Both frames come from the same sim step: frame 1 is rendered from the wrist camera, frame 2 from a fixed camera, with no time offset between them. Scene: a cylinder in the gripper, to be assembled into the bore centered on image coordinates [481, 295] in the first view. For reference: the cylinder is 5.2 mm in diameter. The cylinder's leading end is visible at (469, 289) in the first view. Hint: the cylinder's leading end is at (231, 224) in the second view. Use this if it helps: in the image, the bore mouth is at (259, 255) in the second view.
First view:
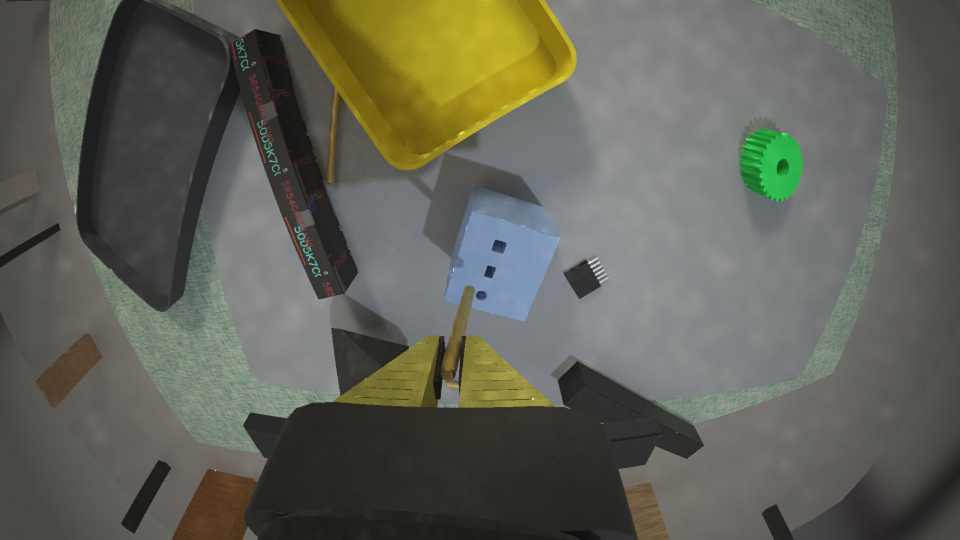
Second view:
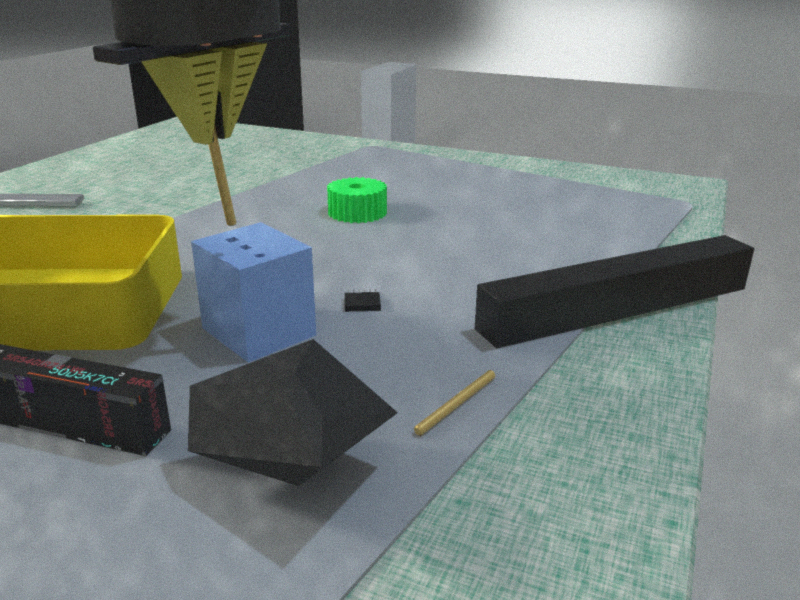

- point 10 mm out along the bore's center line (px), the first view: (481, 305)
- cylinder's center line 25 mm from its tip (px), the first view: (462, 315)
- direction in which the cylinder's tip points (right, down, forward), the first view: [0.08, -0.36, 0.93]
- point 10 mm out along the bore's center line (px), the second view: (258, 237)
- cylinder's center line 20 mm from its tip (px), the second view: (223, 188)
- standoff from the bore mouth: 16.2 mm
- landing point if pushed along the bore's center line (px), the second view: (234, 253)
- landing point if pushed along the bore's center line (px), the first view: (470, 274)
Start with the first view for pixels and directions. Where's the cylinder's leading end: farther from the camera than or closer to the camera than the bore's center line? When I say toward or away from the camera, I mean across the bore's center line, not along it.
closer
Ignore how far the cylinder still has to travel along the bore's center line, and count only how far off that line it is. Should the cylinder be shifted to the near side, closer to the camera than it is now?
No
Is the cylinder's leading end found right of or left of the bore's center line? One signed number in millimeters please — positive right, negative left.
-5.7
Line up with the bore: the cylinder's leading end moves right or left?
right
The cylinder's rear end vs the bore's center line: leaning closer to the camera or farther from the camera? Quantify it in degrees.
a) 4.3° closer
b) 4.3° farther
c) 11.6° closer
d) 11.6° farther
a
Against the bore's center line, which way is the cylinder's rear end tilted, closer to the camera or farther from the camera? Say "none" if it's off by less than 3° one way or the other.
closer
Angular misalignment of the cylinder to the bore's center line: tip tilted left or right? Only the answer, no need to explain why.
right
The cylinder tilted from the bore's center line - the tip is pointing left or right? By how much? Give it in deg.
4.8° right
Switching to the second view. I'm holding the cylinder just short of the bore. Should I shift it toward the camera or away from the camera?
I should shift it toward the camera.
